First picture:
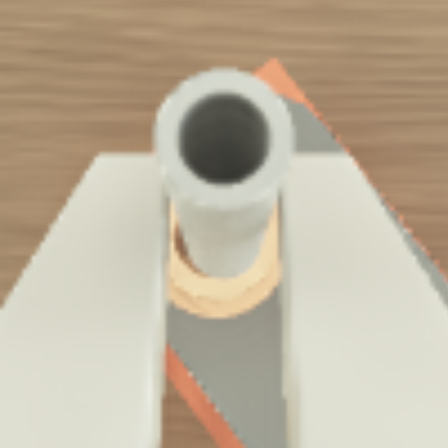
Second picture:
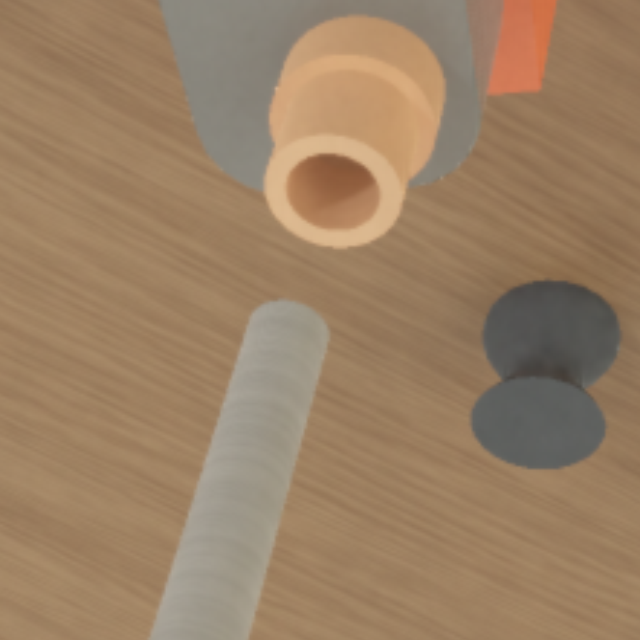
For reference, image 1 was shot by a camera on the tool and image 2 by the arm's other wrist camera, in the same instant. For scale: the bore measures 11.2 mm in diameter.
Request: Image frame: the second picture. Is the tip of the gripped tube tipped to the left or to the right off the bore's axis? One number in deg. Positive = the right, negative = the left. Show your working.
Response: Tip at (288, 331)
30 mm back along its center line: (225, 549)
If it were straight, that would be at (225, 549)
The difference has a component of 0.0 px to the left
At about 10.59 px/mm, that's 0.0 / 10.59 = 0.0 mm
Its back end leans asin(0.0 / 30) = 0° that way
Answer: 0

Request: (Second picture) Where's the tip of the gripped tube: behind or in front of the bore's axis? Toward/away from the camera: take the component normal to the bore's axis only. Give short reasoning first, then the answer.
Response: Tip at (288, 331), bore at (332, 192)
Gap along the axis ≈ 26.3 mm
Pushed straight in, it lands at (334, 173)
Its miss has a component of 19.0 px toward the viewer
Scale that way ≈ 6.91 px/mm
Offset = 19.0 / 6.91 = 2.7 mm
Answer: In front
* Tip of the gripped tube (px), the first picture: (223, 241)
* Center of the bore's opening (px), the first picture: (215, 235)
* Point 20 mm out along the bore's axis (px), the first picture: (215, 223)
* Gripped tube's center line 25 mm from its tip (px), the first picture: (223, 225)
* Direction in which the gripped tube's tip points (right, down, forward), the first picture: [0.00, 0.26, 0.97]
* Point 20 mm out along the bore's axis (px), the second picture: (298, 309)
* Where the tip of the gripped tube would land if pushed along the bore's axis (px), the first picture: (223, 255)
